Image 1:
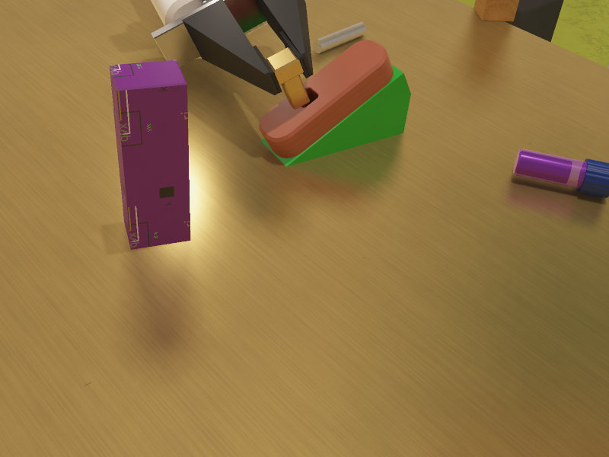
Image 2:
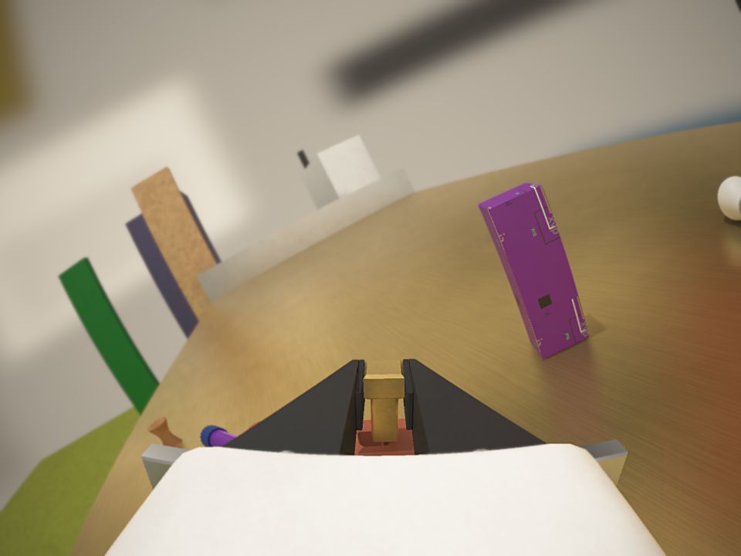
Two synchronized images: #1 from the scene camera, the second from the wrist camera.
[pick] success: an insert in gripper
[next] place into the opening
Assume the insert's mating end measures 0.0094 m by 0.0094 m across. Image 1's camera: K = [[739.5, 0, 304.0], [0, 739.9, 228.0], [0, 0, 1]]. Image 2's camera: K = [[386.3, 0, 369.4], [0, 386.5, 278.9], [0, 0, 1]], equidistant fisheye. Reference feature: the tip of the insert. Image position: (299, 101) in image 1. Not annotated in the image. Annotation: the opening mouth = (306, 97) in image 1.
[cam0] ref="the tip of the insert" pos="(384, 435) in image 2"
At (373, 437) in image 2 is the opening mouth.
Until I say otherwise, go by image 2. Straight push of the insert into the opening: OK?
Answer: No. Swing the insert's rear end 4.4 deg right and 2.8 deg farther from the camera, pivoting on its tip. Turn it 10.0 deg counterclockwise, as seen from its rear end. Move the insert 4.1 mm left and 0.9 mm closer to the camera. Then push it straight in.
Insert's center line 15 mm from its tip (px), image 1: (290, 79)
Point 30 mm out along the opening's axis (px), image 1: (284, 54)
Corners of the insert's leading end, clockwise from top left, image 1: (289, 101), (303, 93), (309, 102), (295, 109)
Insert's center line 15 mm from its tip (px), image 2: (384, 400)
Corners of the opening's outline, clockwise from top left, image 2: (357, 430), (384, 429), (389, 444), (360, 446)
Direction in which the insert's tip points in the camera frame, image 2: [0.03, 0.98, 0.22]
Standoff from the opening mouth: 0.6 mm
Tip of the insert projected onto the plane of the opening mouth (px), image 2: (384, 437)
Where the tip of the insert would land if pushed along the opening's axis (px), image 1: (299, 102)

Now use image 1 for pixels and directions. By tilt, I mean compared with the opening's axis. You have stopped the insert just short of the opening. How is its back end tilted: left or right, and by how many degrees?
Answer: Right, 4.3°
